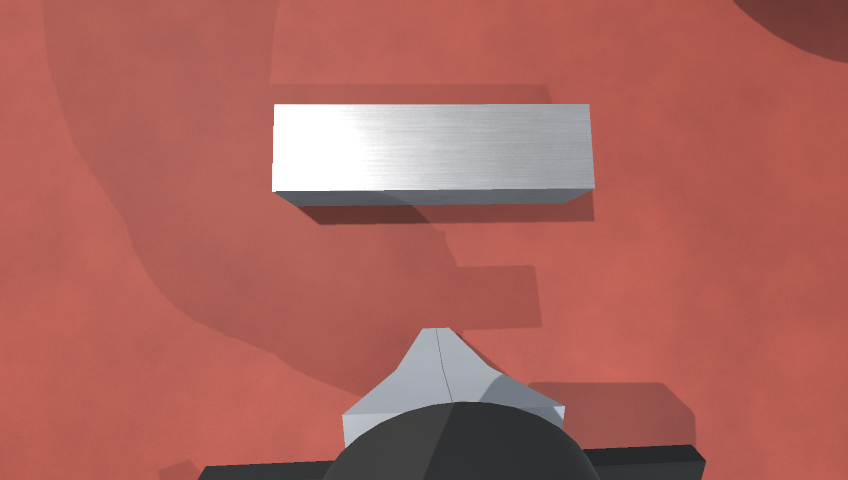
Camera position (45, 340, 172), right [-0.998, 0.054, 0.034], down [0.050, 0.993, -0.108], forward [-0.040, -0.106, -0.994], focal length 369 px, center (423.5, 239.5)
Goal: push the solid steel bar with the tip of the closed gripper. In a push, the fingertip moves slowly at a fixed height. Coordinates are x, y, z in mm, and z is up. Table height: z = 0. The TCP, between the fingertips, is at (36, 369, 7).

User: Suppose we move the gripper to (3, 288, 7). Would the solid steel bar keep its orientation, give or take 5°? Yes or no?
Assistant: No
